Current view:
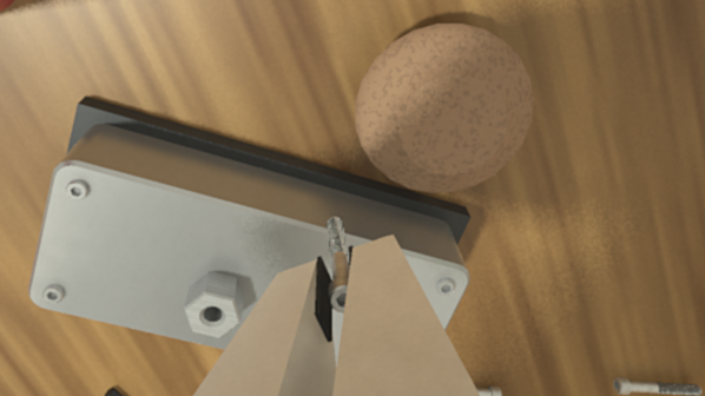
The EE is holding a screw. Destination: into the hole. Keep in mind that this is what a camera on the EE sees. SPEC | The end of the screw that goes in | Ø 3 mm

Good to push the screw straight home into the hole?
Not yet. Swing the screw's rear end 5.4° further from the camera, pivoting on its tip. Move the screw 22.5 mm to the left and 24.5 mm further from the camera. Then slide it straight in.
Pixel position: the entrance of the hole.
(212, 316)
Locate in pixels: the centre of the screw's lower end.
(334, 223)
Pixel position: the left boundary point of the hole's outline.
(202, 316)
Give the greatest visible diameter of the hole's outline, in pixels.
19 px
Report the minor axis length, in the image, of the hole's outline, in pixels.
15 px
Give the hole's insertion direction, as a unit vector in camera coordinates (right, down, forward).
[-0.06, -0.36, 0.93]
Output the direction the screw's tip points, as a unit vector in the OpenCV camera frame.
[-0.07, -0.27, 0.96]
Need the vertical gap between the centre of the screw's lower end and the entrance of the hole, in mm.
2.1 mm
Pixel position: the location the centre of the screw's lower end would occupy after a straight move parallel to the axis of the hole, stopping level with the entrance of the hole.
(334, 217)
